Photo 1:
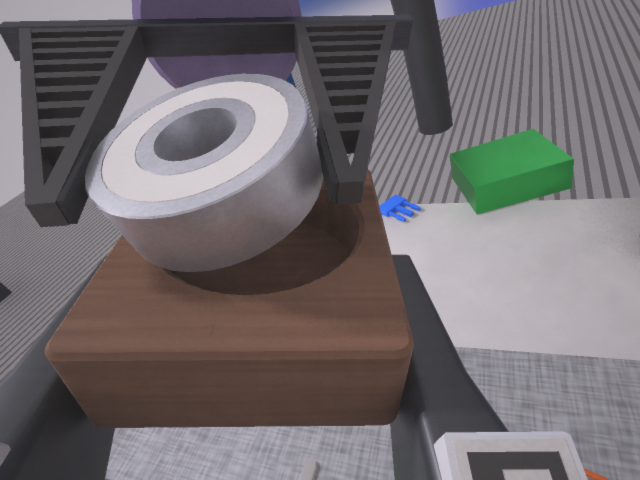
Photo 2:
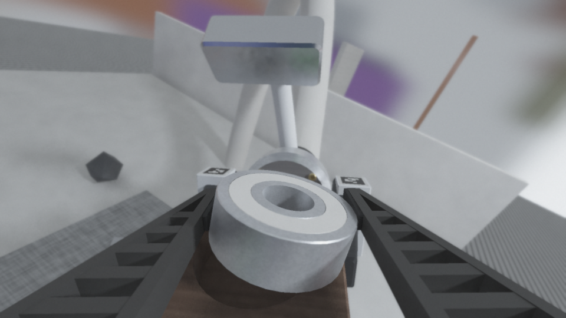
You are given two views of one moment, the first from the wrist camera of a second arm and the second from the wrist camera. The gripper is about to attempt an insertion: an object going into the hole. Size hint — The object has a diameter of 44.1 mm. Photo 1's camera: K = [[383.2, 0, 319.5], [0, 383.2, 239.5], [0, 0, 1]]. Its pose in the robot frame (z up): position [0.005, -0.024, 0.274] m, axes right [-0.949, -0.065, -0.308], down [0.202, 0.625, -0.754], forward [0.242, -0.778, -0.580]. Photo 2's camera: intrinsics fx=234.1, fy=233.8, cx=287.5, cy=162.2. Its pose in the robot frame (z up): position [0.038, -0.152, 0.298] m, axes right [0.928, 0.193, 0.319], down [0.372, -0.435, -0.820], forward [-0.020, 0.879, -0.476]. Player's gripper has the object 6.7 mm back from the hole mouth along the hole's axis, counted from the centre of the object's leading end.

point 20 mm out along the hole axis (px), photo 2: (255, 198)
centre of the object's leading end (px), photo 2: (278, 236)
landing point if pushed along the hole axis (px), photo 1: (229, 215)
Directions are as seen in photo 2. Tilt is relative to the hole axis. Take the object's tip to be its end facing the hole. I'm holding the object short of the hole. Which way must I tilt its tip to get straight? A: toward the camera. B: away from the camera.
B
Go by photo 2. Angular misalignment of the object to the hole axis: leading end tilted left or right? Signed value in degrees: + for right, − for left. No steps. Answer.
-14
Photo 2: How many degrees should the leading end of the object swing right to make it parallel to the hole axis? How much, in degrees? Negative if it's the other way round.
14
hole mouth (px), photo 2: (258, 243)
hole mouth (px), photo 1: (260, 220)
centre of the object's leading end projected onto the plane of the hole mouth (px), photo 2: (278, 250)
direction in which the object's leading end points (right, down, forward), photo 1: [0.20, 0.63, 0.75]
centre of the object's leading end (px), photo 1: (225, 189)
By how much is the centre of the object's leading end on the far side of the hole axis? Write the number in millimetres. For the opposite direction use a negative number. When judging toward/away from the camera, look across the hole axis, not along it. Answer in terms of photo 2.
-4.0
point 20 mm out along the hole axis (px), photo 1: (251, 135)
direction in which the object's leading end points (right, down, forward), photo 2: [-0.24, 0.93, 0.28]
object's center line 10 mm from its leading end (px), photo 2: (285, 210)
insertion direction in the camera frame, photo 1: [0.00, 0.80, 0.60]
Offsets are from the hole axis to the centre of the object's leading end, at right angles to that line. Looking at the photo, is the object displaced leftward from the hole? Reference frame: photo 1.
Yes
